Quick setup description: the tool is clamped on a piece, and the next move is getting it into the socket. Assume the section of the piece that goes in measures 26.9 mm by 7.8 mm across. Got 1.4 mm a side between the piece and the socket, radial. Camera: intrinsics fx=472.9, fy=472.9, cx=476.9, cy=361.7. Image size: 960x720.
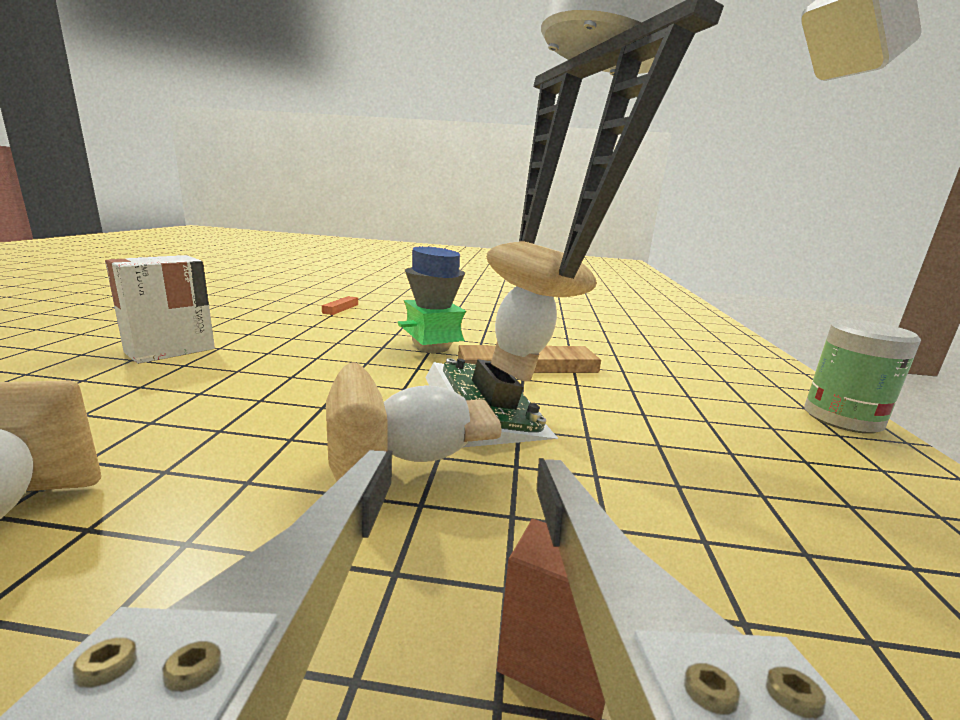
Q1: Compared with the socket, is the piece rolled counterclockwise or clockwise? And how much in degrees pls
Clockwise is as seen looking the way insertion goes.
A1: 27 degrees counterclockwise

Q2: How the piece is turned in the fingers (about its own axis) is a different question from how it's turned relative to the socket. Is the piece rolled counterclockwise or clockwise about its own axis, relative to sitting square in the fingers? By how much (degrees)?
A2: 27 degrees counterclockwise
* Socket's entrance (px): (499, 372)
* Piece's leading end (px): (510, 371)
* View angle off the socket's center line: 74 degrees
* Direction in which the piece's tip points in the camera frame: [-0.26, 0.92, 0.28]
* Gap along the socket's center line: 2.3 mm
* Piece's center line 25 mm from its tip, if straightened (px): (524, 326)
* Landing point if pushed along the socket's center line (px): (509, 375)
